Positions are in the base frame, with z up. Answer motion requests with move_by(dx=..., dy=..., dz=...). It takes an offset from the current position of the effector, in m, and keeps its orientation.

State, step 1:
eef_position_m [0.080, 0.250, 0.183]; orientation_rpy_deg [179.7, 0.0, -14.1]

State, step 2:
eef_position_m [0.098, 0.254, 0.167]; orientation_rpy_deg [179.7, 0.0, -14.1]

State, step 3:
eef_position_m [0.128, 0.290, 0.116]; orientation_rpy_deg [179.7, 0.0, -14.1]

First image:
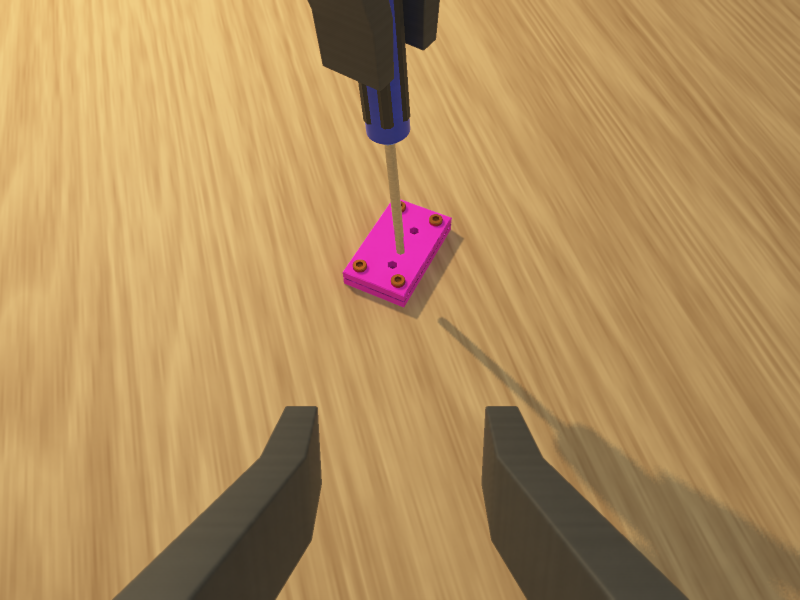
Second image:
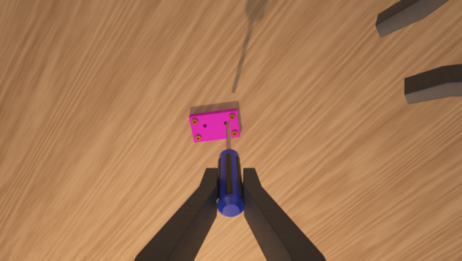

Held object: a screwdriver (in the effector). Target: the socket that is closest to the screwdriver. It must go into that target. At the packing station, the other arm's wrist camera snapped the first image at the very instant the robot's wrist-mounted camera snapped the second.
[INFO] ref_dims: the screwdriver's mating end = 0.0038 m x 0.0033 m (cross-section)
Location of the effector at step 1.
[0.080, 0.250, 0.183]
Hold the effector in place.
move_by(dx=0.000, dy=0.000, dz=0.000)
